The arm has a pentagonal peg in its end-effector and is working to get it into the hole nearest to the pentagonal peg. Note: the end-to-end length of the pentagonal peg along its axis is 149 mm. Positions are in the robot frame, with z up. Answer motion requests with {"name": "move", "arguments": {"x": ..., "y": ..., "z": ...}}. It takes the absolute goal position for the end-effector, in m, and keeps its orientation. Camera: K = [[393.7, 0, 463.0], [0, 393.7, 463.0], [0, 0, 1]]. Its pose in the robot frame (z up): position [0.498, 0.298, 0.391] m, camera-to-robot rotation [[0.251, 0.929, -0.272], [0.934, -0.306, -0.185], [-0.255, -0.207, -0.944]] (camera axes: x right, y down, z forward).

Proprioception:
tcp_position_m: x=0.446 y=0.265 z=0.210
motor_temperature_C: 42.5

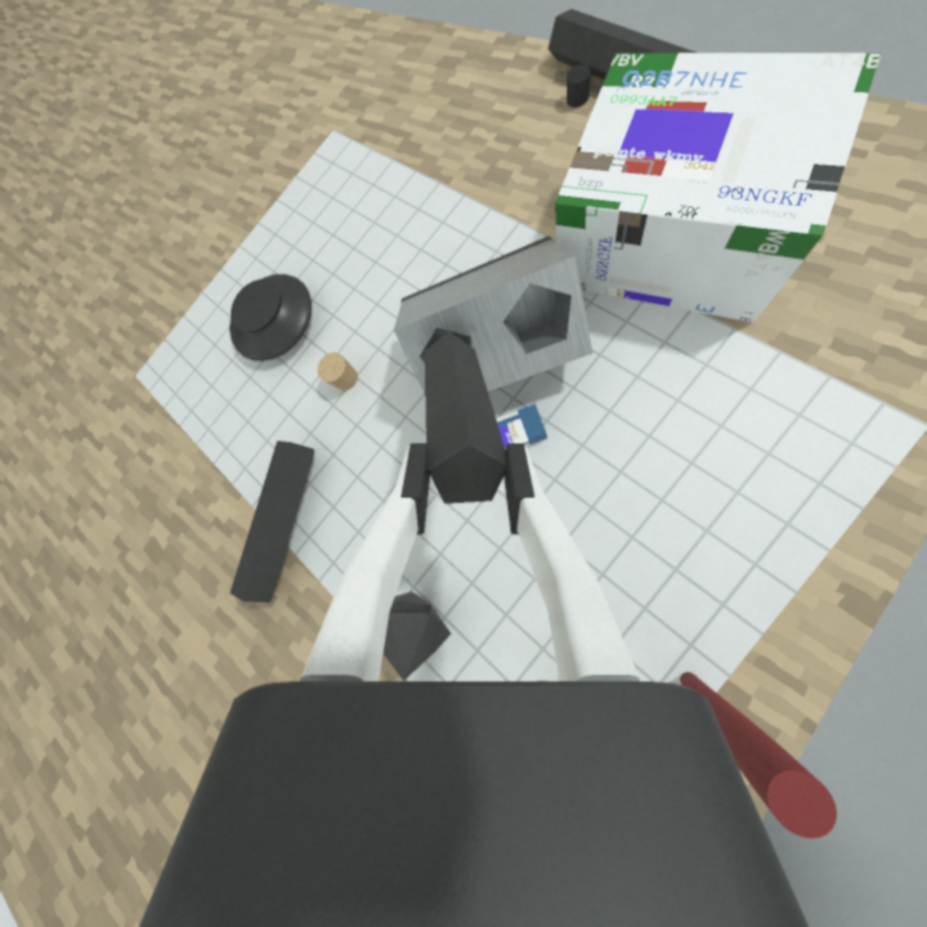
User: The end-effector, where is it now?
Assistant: x=0.446 y=0.265 z=0.210
